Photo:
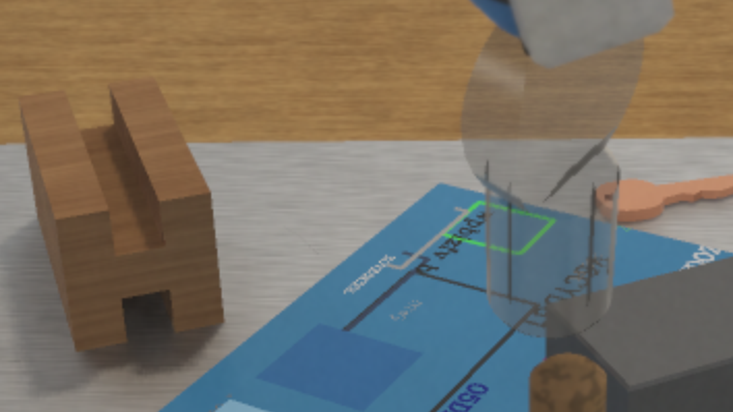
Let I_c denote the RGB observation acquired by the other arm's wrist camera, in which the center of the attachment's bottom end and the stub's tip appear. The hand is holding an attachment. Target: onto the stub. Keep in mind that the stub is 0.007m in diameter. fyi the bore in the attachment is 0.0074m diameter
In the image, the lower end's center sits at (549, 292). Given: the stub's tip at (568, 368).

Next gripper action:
Tilt the attachment's rear end 17° away from the camera, pivoting on its lower end. Move the attachment 1.8 mm right and 2.9 mm toward the camera. Then slide it straight on.
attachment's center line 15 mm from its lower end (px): (552, 172)
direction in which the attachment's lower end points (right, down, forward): [0.01, 0.69, 0.72]
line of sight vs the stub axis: 56°
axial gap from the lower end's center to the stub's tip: 6.2 mm
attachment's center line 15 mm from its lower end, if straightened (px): (550, 141)
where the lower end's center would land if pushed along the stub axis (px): (549, 350)
